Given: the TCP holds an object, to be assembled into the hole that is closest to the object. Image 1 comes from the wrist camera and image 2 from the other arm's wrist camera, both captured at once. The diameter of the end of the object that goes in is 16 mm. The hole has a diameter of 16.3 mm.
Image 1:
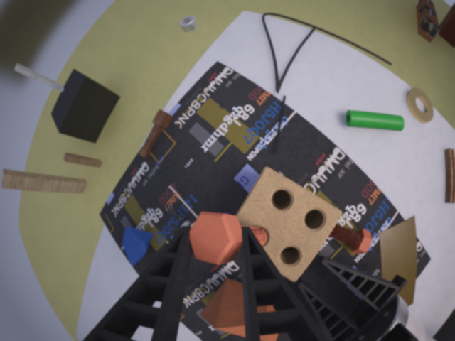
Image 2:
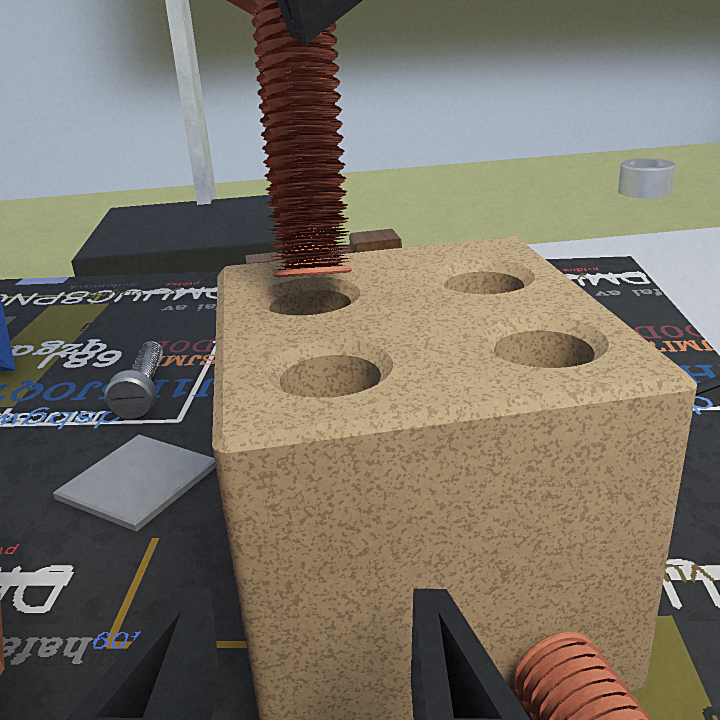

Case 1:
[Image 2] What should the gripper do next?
Swing the object's back end 20 degrees towards the camera, pivoting on its tip. Move the object 1.0 mm left. Then push it straight in.
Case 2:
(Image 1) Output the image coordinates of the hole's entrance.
(257, 236)
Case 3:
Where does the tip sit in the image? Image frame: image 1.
(257, 237)
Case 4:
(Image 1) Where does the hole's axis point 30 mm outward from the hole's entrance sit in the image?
(252, 247)
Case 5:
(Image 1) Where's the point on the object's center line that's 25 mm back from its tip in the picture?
(244, 237)
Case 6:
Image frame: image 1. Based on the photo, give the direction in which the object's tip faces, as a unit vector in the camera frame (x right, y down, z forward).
[0.51, 0.31, 0.81]
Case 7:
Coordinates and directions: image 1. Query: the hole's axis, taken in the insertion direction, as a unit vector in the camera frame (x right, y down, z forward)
[0.27, 0.11, 0.96]
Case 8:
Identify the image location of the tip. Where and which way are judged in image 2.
(312, 274)
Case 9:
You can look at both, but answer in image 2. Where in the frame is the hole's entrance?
(309, 295)
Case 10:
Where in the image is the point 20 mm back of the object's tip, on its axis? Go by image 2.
(305, 170)
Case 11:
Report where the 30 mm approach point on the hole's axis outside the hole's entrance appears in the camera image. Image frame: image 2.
(294, 139)
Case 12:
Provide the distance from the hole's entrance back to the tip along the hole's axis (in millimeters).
4.2
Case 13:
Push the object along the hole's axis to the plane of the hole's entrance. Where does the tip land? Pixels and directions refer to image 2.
(314, 294)
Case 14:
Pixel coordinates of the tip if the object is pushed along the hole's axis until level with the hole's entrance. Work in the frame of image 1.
(258, 236)
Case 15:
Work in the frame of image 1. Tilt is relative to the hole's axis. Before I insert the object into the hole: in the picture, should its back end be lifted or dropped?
Dropped
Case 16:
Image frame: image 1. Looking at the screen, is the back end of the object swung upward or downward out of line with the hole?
upward
